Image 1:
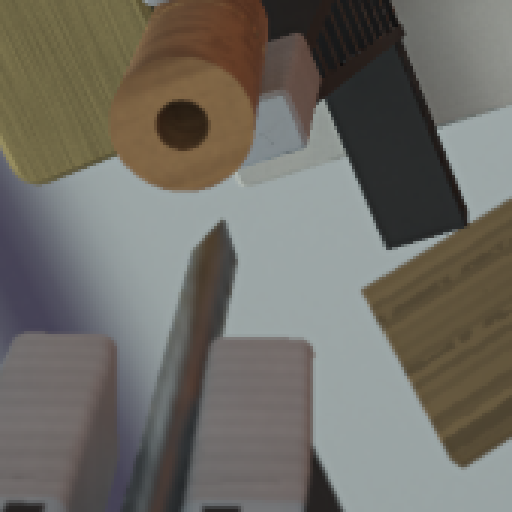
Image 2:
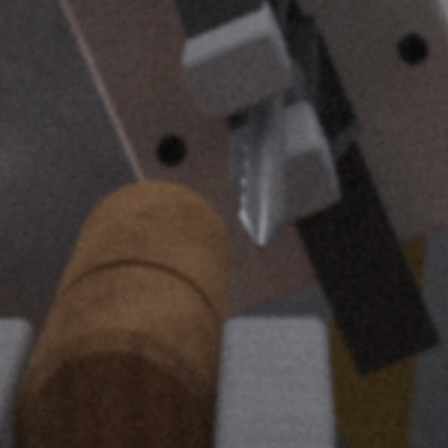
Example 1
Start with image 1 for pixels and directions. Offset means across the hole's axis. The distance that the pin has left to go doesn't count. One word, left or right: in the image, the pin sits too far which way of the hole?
right

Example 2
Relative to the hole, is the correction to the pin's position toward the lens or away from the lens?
Toward the lens

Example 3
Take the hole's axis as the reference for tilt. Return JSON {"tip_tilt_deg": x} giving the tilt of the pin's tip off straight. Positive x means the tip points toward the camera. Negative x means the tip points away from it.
{"tip_tilt_deg": 2.4}

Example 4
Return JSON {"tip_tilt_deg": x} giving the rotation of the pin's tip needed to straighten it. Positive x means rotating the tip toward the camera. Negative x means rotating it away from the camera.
{"tip_tilt_deg": -2.4}

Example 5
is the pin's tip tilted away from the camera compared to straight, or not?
no

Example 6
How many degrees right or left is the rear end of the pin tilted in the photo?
1.8° left.
